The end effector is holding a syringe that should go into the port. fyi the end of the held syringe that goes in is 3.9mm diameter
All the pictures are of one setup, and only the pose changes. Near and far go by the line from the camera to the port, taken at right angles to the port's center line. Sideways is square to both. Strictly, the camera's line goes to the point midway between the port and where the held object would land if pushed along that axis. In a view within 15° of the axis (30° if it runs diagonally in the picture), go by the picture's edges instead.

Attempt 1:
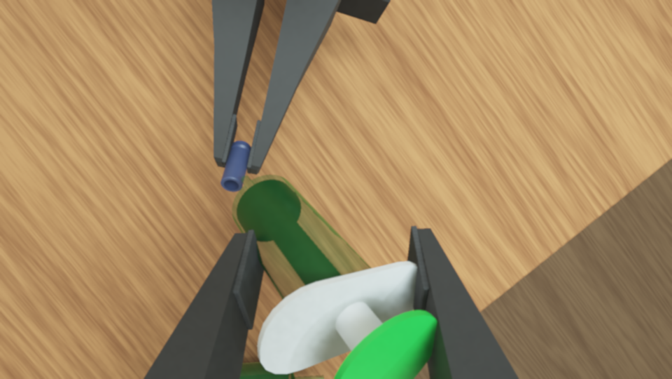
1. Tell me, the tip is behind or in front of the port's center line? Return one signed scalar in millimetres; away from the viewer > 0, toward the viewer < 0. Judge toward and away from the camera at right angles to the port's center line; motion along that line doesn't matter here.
-7
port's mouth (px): [231, 185]
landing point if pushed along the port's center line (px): [245, 177]

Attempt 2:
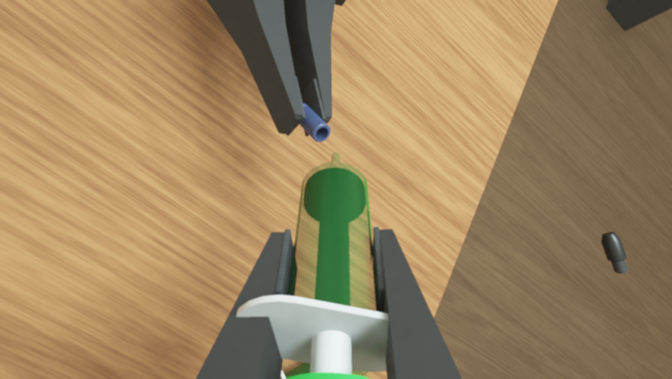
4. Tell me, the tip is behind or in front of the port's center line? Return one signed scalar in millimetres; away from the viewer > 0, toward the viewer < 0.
-2
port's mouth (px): [322, 133]
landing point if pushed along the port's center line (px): [316, 135]

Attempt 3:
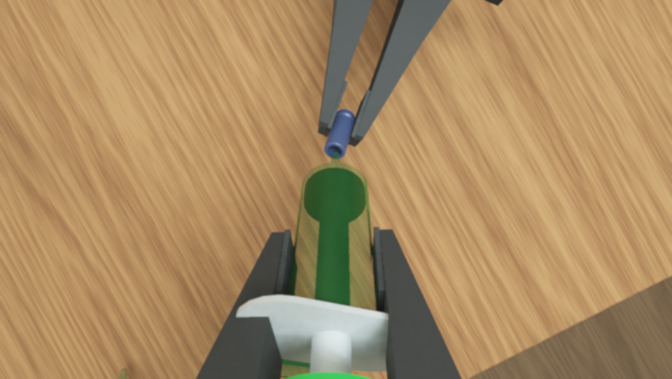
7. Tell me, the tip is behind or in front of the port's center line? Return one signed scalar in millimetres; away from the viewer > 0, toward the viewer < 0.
1
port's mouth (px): [334, 151]
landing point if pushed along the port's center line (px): [336, 153]

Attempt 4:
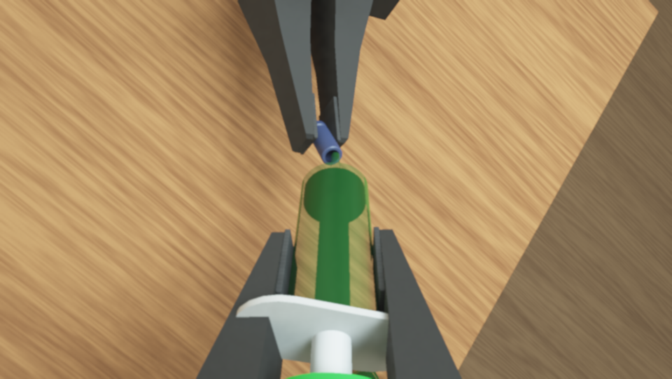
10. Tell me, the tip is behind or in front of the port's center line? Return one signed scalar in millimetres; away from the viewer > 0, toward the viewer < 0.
0
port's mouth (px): [332, 156]
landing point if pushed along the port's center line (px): [335, 154]

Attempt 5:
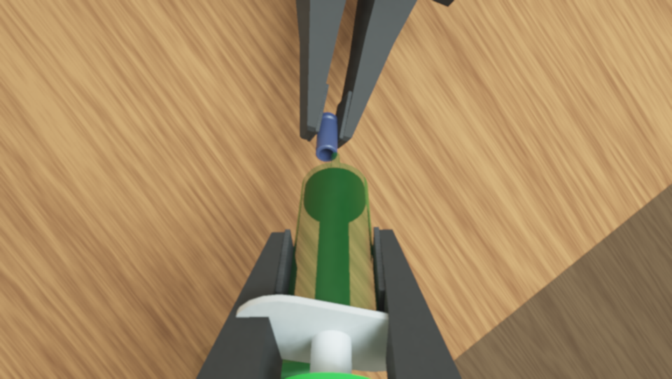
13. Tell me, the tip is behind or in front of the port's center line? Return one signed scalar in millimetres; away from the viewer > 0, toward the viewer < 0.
0
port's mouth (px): [326, 154]
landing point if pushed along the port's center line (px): [335, 154]
